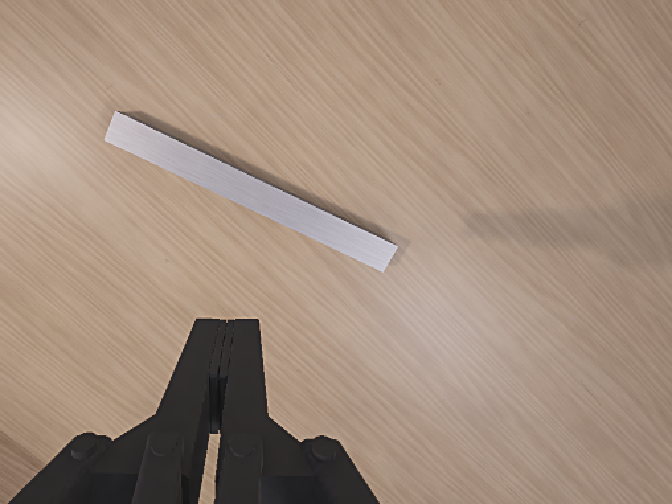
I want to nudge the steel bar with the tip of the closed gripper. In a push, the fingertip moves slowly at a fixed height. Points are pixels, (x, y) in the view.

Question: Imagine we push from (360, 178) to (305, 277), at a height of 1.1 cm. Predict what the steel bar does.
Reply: It slides, and turns clockwise by about 30° (seen from above).
